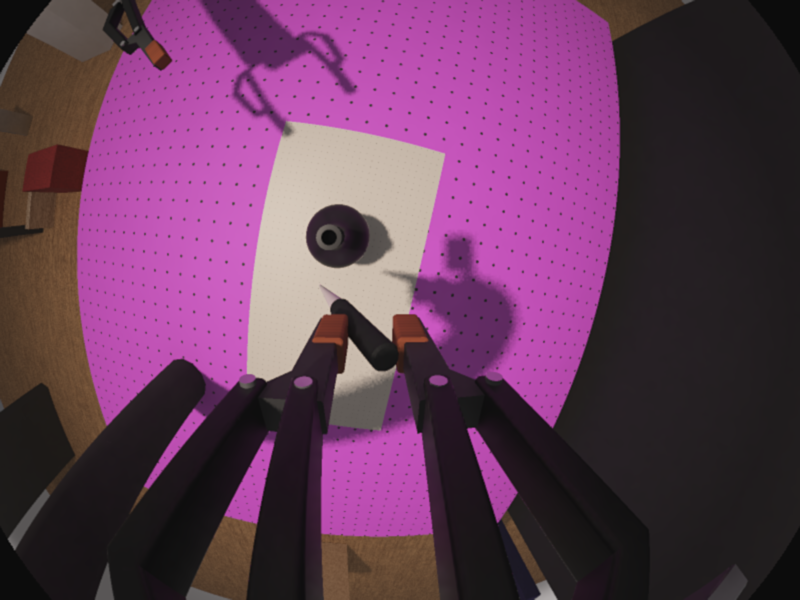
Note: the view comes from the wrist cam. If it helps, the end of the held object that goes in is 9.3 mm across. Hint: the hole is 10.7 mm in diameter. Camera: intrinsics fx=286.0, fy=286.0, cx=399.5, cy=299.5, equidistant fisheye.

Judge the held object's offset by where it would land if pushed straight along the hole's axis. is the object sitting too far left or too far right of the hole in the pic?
too far left
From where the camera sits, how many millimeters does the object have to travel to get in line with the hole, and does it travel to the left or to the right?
6.4 mm, to the right
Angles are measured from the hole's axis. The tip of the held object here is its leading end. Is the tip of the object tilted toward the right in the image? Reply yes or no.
no
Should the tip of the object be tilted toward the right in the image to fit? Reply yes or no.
yes
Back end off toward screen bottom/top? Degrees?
Toward screen bottom, 5°
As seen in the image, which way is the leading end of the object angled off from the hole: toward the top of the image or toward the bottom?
top
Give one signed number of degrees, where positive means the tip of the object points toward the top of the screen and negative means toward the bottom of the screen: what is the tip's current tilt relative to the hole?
5
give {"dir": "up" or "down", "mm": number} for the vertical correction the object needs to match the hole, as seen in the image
{"dir": "up", "mm": 31.3}
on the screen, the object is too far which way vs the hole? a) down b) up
a
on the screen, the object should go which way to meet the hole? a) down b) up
b
